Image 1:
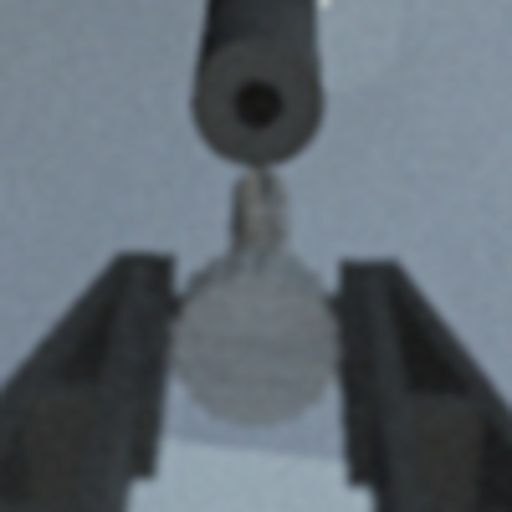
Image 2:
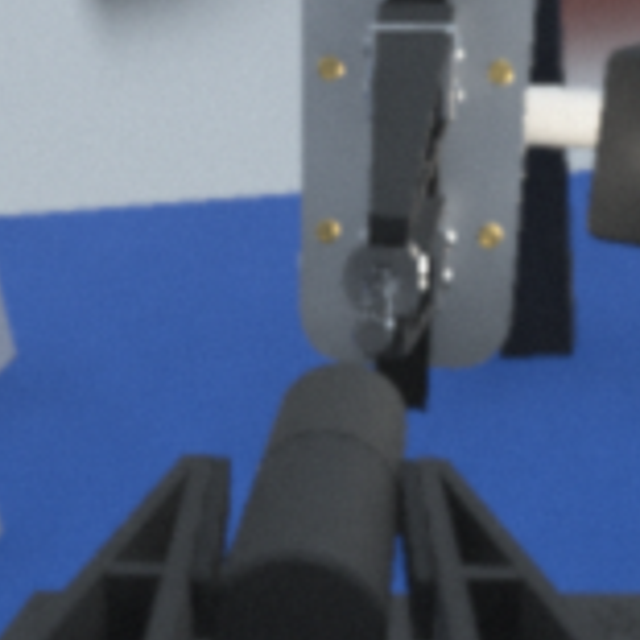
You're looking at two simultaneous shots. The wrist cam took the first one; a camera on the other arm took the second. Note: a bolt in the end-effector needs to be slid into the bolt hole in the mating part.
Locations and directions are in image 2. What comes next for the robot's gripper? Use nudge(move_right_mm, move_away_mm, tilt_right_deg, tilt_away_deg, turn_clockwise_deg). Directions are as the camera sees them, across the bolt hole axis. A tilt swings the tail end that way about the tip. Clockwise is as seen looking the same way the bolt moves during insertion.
nudge(-1.3, 0.7, 0, 0, 0)
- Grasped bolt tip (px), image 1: [259, 194]
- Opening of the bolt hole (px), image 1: [257, 105]
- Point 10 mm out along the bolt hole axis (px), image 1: [256, 136]
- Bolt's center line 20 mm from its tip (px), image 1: [257, 289]
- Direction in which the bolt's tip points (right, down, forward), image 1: [0.02, -0.43, 0.90]
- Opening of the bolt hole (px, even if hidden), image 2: [342, 424]
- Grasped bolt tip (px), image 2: [372, 335]
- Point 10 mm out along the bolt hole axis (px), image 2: [349, 392]
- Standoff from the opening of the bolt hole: 29 mm
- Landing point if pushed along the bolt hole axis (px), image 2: [355, 420]
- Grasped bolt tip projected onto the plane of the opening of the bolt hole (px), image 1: [263, 91]
